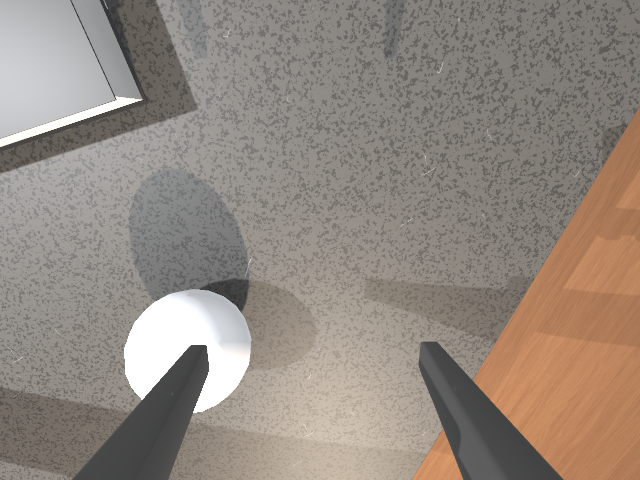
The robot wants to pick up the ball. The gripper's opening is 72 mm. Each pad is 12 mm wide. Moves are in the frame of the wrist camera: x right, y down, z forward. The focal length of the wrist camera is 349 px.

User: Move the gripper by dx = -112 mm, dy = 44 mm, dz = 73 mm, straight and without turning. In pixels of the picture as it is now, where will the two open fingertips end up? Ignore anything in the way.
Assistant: (45, 393) and (178, 390)

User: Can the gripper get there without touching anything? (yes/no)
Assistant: no
